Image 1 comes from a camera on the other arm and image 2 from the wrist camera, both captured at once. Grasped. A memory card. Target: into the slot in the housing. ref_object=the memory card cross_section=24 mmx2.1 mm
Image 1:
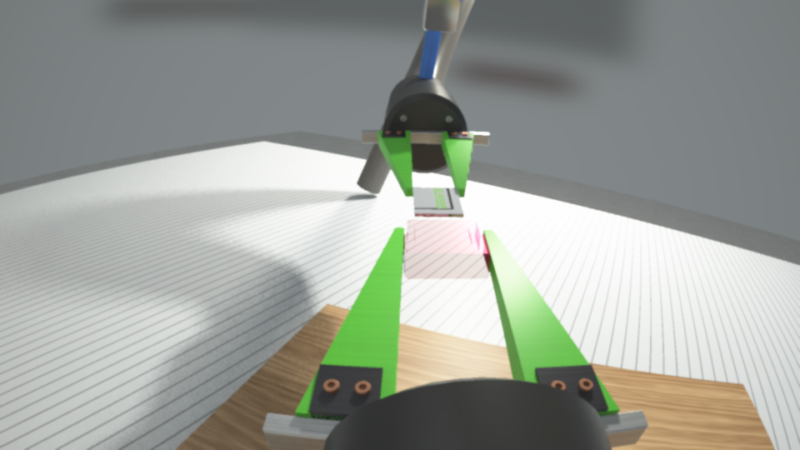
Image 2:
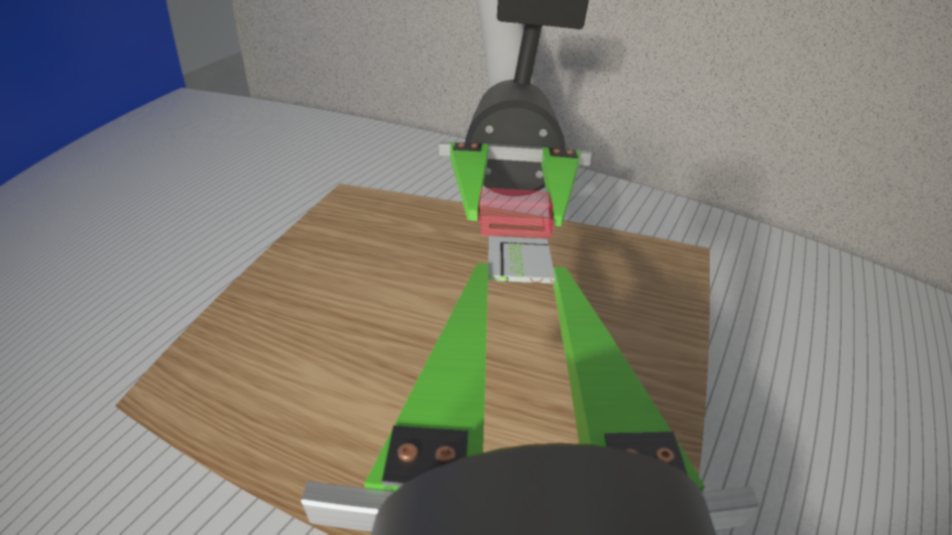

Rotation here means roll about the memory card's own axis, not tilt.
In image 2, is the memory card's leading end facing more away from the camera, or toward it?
away
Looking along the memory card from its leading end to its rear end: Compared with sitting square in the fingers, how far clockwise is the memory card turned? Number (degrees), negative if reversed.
0
